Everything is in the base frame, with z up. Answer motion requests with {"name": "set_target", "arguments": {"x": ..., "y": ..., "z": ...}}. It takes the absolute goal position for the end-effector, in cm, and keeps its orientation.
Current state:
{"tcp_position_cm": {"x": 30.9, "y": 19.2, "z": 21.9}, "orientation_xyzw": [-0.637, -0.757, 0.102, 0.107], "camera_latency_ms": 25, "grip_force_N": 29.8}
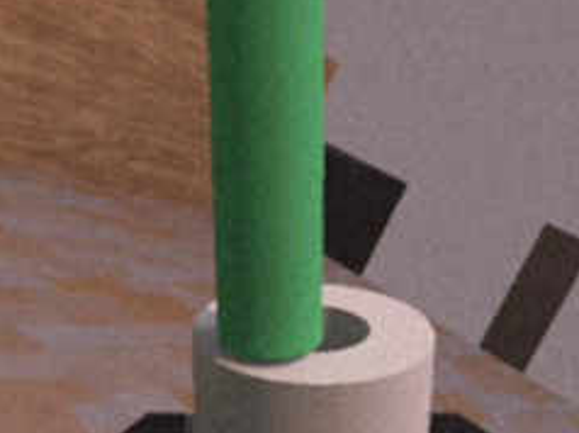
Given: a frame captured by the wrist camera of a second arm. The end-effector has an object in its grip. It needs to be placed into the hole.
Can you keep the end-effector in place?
{"name": "set_target", "arguments": {"x": 30.9, "y": 19.2, "z": 21.9}}
